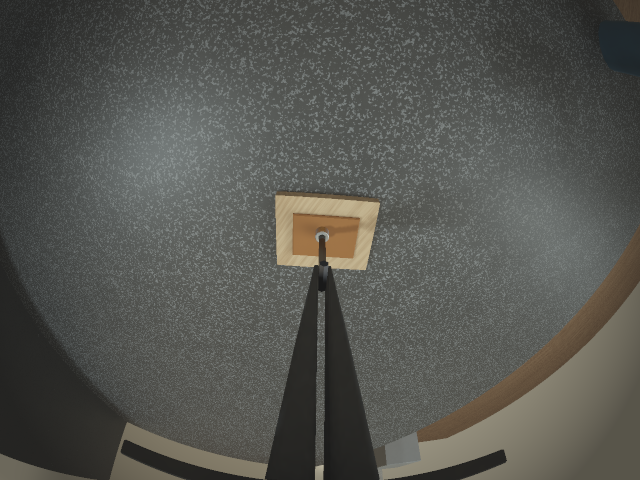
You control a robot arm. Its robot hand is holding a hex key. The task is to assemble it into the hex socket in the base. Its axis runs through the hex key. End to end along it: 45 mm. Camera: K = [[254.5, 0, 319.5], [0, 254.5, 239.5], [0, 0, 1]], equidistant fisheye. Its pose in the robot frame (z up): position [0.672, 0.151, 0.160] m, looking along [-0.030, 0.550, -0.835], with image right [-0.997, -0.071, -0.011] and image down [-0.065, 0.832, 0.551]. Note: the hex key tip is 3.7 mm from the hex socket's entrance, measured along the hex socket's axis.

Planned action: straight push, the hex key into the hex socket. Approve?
Yes. It's lined up and straight, so push it straight in.
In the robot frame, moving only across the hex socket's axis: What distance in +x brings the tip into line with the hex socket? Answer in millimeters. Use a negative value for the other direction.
0
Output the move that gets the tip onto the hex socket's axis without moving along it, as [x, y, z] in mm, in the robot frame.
[0.1, 0.1, 0.0]
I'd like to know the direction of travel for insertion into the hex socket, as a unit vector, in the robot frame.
[0.00, 0.00, -1.00]
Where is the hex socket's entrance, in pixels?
(322, 237)
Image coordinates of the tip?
(322, 240)
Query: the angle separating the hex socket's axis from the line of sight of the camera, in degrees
33
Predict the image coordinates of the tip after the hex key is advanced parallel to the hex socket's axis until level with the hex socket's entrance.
(322, 237)
